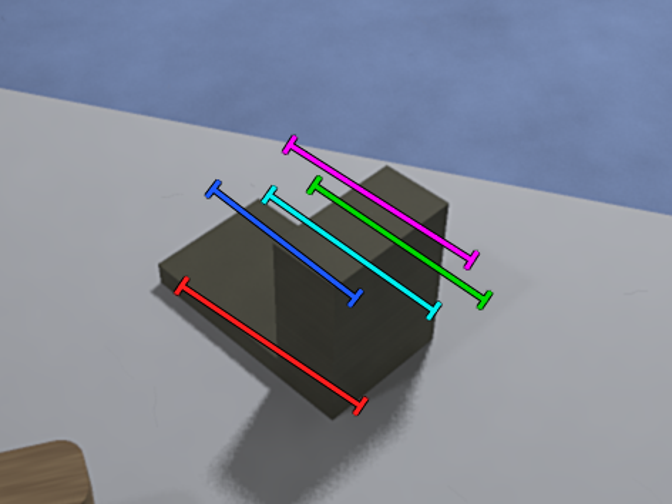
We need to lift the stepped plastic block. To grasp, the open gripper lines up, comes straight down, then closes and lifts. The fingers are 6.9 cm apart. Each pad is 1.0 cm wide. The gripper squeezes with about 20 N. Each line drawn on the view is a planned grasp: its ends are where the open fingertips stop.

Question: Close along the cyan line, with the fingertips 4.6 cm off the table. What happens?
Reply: It's held firmly, and lifts cleanly.
